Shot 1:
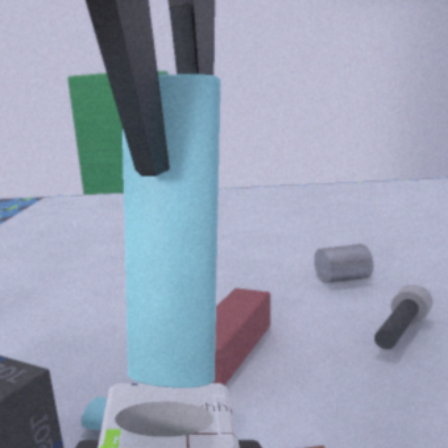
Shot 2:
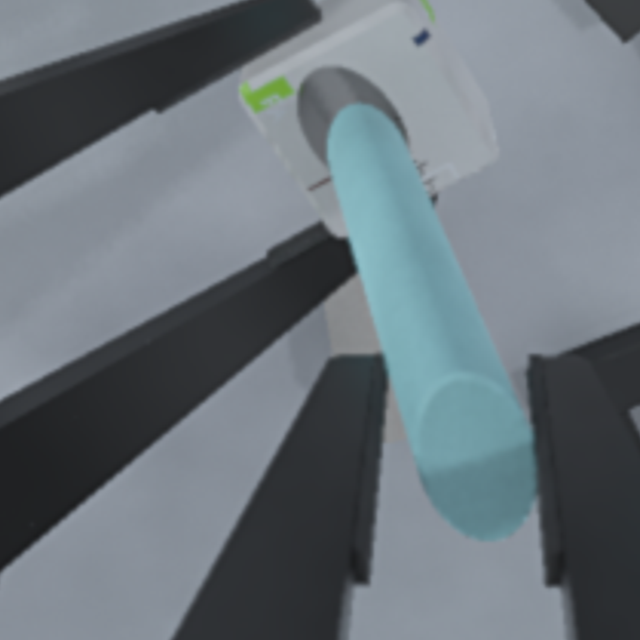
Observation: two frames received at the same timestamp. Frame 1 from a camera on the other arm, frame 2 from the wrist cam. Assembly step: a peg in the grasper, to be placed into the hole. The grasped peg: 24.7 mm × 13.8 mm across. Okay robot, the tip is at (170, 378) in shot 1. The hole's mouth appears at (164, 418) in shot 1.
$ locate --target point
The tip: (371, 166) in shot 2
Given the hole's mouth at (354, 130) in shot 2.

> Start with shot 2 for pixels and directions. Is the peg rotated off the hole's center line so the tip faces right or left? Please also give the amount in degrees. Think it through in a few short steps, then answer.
Tip at (371, 166)
50 mm back along its center line: (429, 326)
If it were straight, that would be at (380, 354)
The difference has a component of 50.0 px right
At about 7.43 px/mm, that's 50.0 / 7.43 = 6.7 mm
Its tail end leans asin(6.7 / 50) = 8° that way, so its tip points left
So: left, 8°

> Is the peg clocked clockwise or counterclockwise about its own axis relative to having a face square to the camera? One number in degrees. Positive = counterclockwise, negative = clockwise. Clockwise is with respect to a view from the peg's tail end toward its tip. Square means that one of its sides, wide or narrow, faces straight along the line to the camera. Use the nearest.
-1

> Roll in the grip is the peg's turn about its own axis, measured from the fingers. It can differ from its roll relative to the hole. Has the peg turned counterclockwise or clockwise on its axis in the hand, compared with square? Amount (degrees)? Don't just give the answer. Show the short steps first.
Across its tip, its midline runs from (336, 178) to (405, 153)
Square in the fingers, that would run from (334, 169) to (407, 162)
So it's rolled about 16° counterclockwise
So: counterclockwise, 16°

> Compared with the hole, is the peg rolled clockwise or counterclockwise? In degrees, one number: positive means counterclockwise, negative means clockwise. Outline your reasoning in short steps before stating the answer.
Across its tip, its midline runs from (336, 178) to (405, 153)
Matched to the hole, that would run from (339, 185) to (402, 147)
So it's rolled about 13° clockwise
So: -13

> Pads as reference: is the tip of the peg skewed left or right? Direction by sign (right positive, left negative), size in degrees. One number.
-13

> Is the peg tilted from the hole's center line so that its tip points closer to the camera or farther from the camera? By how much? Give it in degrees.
farther, 4°
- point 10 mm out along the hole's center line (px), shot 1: (164, 388)
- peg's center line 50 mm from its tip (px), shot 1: (170, 196)
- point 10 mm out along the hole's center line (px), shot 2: (355, 158)
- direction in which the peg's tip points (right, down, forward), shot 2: [-0.21, -0.33, 0.92]
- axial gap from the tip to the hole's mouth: 11.8 mm
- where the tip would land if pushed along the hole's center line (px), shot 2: (369, 132)
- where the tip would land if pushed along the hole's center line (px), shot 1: (170, 414)
